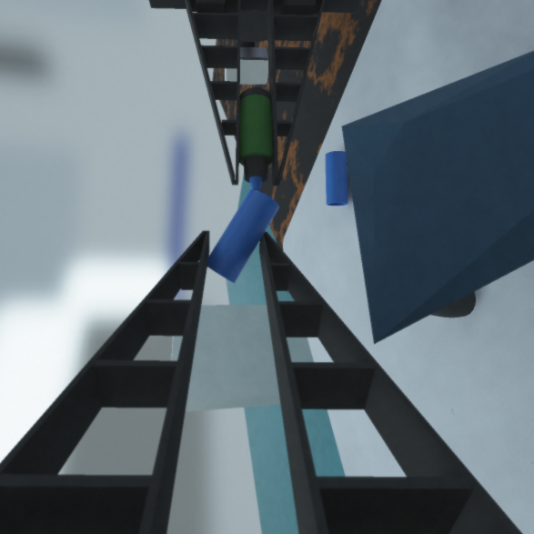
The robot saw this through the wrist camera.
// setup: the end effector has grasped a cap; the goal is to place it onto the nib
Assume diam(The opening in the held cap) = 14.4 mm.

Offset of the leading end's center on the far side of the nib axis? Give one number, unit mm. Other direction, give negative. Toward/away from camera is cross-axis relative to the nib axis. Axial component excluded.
-0.2
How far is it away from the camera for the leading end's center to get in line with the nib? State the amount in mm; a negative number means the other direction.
0.2
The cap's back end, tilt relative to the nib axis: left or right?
Left
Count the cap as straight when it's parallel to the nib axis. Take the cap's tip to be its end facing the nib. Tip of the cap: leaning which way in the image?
Right
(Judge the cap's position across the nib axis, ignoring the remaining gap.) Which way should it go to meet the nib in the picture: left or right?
Left
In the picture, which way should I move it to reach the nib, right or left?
left
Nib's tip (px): [256, 190]
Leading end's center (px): [264, 198]
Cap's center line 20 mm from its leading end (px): [243, 233]
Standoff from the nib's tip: 4.3 mm
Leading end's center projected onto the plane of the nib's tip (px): [264, 190]
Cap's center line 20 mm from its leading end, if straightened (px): [265, 238]
